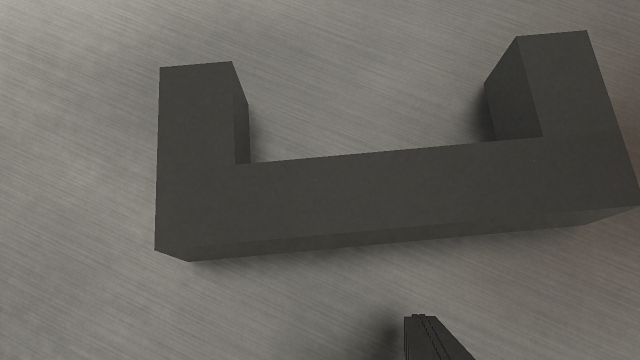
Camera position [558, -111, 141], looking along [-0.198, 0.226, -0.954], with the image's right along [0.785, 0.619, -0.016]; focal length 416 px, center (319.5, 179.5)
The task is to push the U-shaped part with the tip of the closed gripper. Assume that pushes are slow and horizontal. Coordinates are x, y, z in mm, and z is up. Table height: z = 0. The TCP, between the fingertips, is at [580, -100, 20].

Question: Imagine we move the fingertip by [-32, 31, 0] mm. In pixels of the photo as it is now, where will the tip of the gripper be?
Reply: [387, 176]

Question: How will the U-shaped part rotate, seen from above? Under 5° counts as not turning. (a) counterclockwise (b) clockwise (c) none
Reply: c

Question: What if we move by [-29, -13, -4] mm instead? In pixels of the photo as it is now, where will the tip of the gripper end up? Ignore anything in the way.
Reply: [306, 299]

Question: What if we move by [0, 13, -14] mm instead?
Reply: [431, 294]
